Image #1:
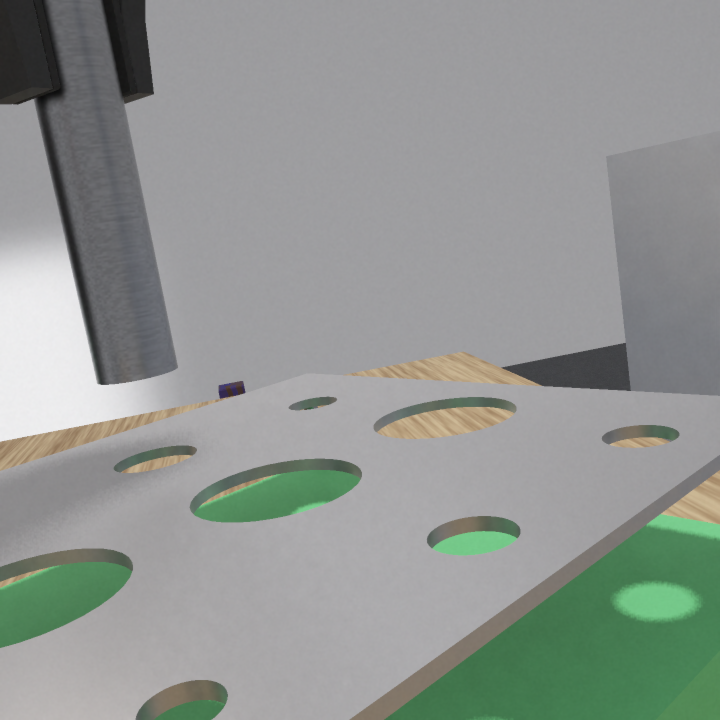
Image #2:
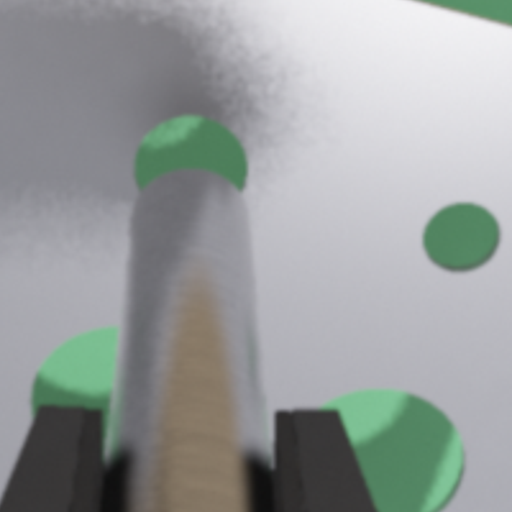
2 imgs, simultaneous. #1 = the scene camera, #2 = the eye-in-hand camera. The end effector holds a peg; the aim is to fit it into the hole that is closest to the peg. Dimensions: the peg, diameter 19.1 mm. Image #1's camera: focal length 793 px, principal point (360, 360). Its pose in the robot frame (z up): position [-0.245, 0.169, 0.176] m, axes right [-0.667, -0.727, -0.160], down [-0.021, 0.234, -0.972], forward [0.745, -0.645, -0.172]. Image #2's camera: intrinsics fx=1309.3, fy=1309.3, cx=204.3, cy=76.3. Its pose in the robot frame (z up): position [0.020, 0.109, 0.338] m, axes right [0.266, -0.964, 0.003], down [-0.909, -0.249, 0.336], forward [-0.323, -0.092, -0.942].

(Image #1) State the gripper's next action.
It's lined up and straight, so slide it straight in.
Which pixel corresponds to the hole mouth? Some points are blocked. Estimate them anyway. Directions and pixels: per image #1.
(155, 458)
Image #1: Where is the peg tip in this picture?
(137, 374)
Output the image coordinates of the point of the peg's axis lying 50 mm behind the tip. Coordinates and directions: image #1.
(92, 162)
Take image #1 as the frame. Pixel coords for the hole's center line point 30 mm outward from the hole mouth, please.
(129, 338)
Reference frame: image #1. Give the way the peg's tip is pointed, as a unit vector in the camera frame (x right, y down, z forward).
[0.16, 0.97, 0.17]
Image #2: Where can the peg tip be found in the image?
(190, 223)
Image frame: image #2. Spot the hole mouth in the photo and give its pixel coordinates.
(191, 169)
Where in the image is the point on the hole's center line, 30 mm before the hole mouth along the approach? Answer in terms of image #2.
(189, 248)
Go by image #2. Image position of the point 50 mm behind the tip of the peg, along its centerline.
(188, 401)
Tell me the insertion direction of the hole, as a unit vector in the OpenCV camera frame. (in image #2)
[0.00, -0.34, 0.94]
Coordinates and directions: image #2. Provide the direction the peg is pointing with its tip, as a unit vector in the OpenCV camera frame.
[-0.01, -0.34, 0.94]
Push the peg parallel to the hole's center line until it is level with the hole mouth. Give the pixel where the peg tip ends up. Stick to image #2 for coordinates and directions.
(191, 169)
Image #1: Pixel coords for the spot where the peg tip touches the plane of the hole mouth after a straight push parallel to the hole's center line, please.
(156, 458)
